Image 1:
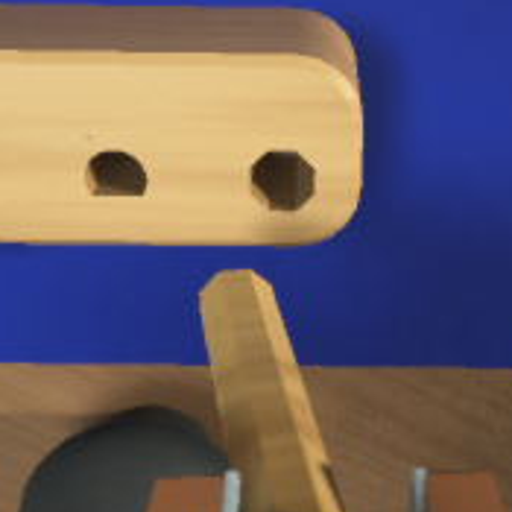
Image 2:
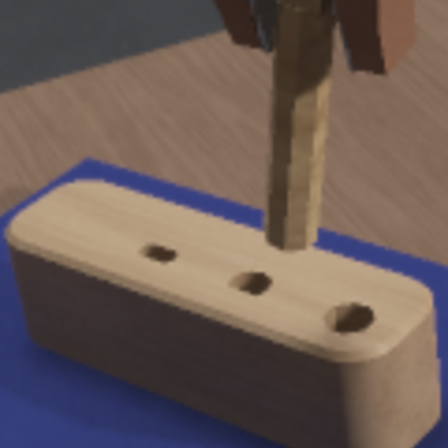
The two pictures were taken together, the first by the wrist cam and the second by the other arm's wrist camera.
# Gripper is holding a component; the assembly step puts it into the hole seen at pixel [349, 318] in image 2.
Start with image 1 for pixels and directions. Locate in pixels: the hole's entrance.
(282, 181)

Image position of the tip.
(236, 301)

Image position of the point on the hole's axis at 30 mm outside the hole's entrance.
(272, 310)

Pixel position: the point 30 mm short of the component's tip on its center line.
(282, 483)

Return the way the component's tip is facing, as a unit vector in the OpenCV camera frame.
[-0.20, -0.48, 0.86]

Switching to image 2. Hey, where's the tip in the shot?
(290, 235)

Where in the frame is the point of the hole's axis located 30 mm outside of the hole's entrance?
(331, 149)

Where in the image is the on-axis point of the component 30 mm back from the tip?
(302, 64)

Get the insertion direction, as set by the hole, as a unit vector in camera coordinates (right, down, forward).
[0.13, 0.85, 0.51]

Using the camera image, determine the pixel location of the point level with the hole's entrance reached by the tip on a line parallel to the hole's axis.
(302, 331)

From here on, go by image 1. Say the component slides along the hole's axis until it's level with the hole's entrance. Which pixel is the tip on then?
(245, 228)

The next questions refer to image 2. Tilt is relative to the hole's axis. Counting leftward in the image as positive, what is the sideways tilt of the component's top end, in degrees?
-9.0°

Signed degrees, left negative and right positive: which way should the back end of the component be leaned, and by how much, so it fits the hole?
-9.0°

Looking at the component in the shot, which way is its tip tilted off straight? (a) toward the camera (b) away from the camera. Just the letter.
b

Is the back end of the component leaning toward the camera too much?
Yes

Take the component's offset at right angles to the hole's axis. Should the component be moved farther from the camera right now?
Yes

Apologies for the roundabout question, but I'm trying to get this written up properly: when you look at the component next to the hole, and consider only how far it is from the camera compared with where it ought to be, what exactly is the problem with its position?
It's too close to the camera
